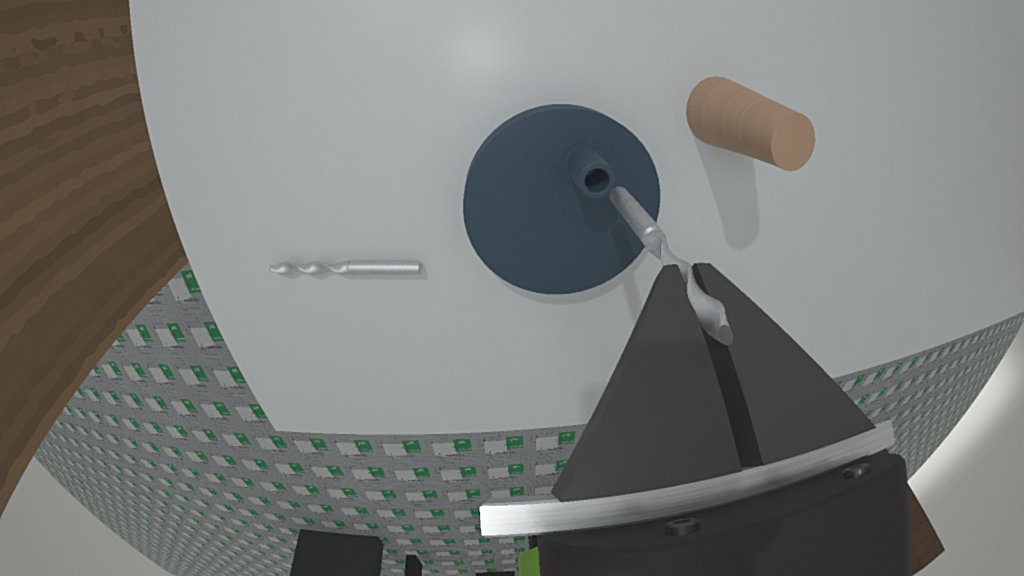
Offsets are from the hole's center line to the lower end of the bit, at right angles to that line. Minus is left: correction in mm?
-7.4 mm
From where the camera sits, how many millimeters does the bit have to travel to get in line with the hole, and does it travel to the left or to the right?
7.4 mm, to the left
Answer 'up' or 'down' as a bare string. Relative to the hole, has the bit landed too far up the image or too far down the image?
down
